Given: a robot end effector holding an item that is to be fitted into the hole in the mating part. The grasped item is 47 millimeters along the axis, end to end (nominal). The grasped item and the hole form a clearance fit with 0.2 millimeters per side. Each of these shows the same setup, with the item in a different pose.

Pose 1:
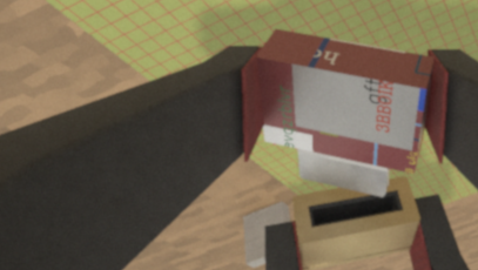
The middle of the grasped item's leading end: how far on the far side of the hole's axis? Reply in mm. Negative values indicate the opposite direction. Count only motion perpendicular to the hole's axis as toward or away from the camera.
4

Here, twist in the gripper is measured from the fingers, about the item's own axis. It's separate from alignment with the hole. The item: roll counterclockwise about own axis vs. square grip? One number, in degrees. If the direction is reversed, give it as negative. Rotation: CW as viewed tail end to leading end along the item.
-15.7
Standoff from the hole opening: 9 mm

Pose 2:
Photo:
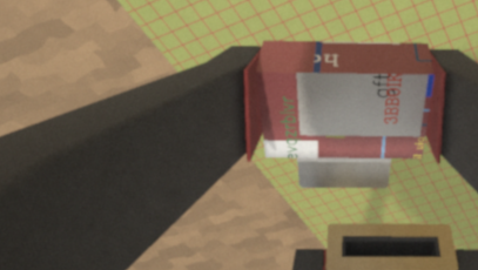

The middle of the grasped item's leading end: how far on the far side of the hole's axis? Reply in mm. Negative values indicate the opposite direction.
13

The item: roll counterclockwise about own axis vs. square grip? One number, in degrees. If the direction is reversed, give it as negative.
0.0
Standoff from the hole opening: 12 mm

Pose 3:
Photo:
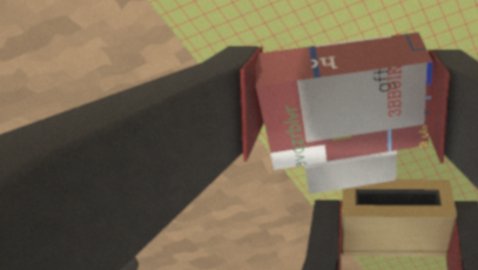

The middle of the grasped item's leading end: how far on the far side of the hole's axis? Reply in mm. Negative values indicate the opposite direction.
-10

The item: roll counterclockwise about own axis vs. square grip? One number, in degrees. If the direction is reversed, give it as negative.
8.9
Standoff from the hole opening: 18 mm

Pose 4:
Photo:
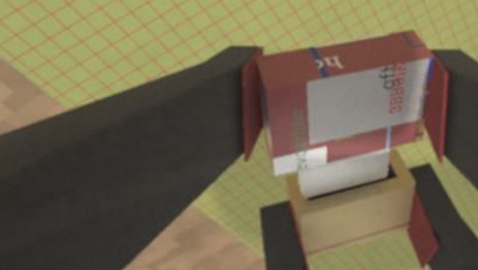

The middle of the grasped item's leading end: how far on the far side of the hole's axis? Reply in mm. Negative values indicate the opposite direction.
-3

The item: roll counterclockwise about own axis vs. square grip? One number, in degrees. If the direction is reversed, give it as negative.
18.6
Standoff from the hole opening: 2 mm

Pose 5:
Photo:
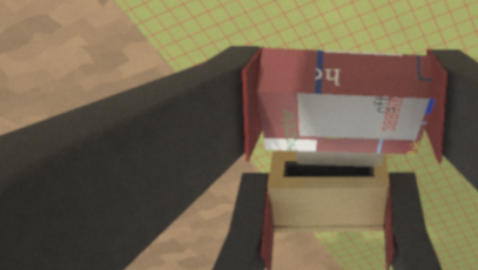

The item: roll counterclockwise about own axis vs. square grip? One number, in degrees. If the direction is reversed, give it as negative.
-0.3
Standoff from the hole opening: 5 mm

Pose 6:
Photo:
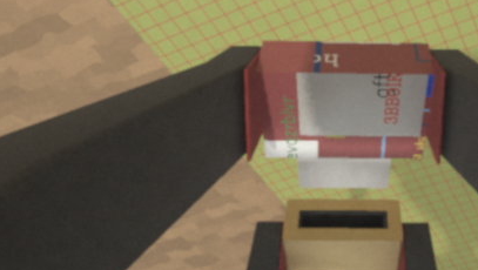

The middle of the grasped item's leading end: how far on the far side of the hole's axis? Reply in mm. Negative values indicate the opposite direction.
0

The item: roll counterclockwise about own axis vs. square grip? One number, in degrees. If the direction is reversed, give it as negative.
0.0
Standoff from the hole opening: 19 mm

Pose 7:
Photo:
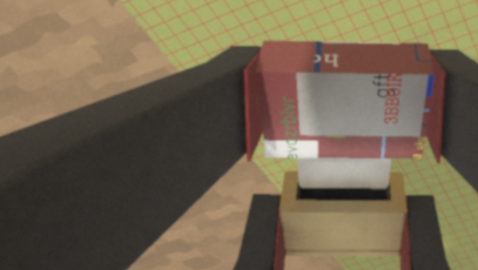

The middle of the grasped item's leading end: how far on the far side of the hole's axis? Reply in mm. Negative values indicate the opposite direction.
0

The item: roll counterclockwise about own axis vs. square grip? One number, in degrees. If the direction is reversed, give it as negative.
0.0
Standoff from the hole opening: 4 mm

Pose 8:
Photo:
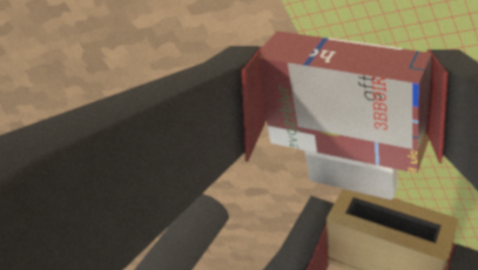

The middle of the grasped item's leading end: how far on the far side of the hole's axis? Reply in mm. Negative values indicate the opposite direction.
3

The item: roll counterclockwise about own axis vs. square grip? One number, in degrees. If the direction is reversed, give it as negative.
-20.0
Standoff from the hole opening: 10 mm
